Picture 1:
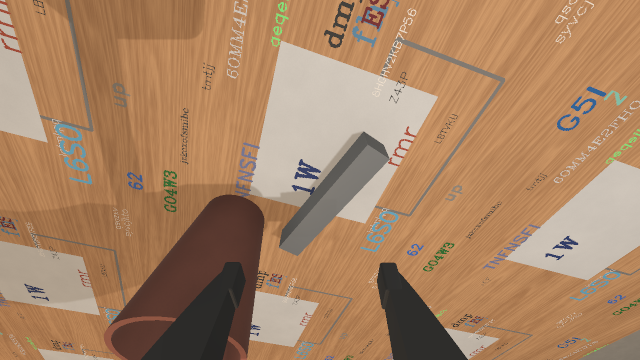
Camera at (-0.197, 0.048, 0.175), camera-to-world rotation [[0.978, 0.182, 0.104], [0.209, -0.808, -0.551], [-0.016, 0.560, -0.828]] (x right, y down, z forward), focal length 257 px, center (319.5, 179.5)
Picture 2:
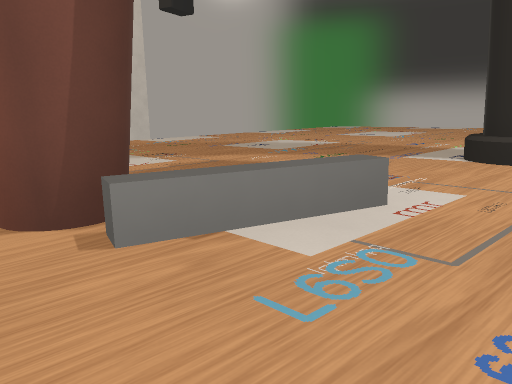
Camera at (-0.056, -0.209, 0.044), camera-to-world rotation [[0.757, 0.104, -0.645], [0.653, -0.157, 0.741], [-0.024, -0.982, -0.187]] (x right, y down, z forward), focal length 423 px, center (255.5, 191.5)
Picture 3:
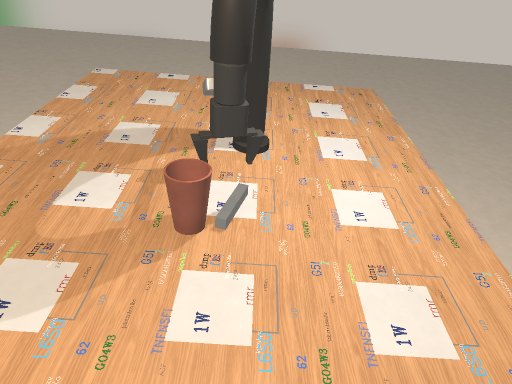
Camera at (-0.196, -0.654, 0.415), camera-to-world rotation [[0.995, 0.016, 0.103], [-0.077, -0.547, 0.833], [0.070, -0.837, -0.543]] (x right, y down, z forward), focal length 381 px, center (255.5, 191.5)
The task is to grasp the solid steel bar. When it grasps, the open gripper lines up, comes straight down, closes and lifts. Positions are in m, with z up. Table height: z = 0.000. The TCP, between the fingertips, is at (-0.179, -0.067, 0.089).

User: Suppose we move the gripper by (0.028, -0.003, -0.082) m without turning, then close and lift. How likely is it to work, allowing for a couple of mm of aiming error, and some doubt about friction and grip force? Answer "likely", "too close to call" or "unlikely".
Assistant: too close to call

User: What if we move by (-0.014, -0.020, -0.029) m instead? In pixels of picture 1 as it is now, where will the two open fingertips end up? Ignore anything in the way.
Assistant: (233, 249) and (340, 249)

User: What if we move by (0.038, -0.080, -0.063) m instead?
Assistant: (299, 272) and (377, 272)

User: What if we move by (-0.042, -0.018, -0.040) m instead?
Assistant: (196, 229) and (300, 229)

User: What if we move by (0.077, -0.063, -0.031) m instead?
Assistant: (347, 301) and (437, 301)
